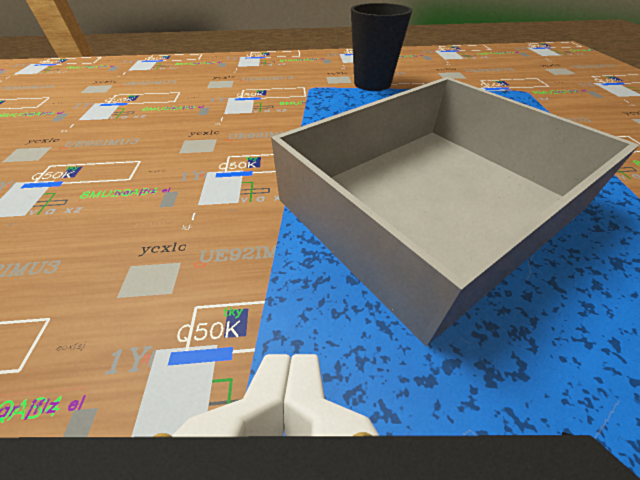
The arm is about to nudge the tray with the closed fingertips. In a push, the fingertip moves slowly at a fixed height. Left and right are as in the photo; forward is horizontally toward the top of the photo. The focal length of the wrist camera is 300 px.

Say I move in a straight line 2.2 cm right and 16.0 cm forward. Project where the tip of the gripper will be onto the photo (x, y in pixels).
(337, 135)

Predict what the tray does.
It slides, and turns clockwise by about 25° (seen from above).
